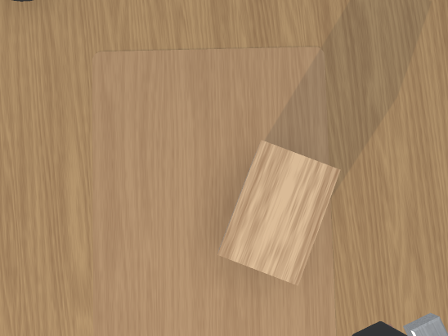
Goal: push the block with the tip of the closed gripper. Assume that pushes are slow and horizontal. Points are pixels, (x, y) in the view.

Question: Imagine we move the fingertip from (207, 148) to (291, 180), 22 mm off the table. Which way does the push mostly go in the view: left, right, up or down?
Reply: right

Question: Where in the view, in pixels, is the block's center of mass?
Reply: (272, 214)

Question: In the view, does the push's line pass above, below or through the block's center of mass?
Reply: Above it

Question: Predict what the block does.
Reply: It slides, and turns clockwise by about 55° (seen from above).
